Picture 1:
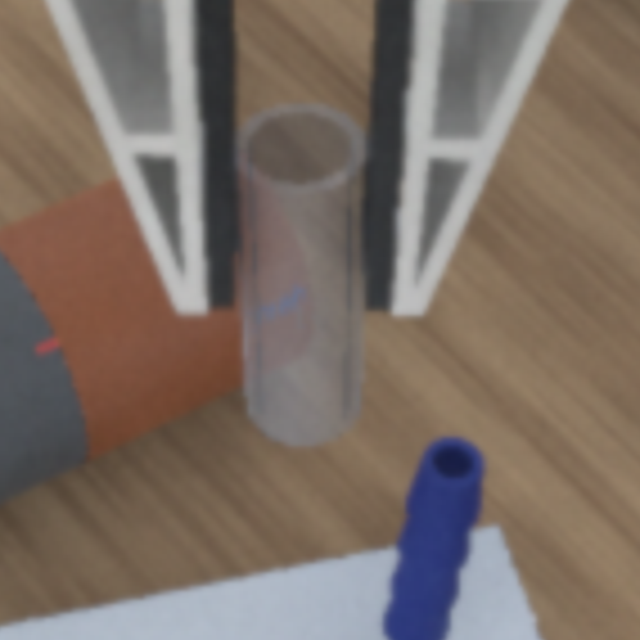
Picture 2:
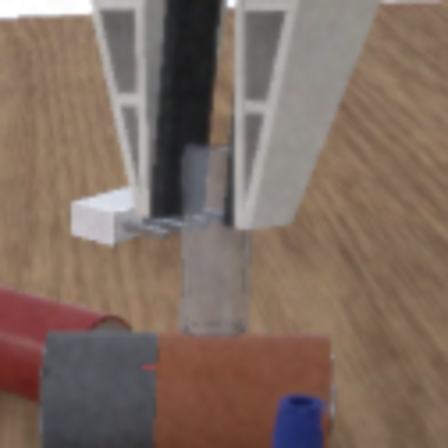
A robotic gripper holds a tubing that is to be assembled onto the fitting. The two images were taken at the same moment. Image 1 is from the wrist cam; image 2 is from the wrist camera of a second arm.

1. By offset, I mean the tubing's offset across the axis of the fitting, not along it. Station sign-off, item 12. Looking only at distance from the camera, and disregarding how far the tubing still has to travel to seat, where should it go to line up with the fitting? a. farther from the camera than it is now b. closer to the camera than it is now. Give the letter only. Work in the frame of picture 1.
a

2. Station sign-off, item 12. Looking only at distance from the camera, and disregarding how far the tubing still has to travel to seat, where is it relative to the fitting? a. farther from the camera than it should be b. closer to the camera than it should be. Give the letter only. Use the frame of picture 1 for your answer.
b

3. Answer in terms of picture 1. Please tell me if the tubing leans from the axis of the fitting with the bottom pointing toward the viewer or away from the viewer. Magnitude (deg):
toward, 5°

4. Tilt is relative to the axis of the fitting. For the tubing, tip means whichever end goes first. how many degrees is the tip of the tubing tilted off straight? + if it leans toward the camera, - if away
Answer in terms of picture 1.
+5°

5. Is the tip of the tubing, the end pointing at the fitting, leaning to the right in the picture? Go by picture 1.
Yes

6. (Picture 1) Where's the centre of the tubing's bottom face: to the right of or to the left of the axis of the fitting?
left

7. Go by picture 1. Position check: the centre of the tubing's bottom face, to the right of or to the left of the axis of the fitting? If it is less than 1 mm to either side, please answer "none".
left
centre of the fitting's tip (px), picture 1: (453, 462)
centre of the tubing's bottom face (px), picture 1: (304, 405)
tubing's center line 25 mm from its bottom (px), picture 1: (300, 165)
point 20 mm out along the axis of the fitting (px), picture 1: (487, 312)
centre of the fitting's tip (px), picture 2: (300, 402)
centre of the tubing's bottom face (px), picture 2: (214, 330)
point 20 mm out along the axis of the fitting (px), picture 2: (309, 268)
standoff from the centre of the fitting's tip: 8.3 mm
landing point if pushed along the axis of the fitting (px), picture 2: (211, 382)
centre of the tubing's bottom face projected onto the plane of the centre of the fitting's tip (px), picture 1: (298, 463)

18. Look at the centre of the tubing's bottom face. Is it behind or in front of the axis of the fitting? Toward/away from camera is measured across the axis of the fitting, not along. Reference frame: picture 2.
behind

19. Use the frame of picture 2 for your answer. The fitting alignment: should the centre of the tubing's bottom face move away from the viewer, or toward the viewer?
toward
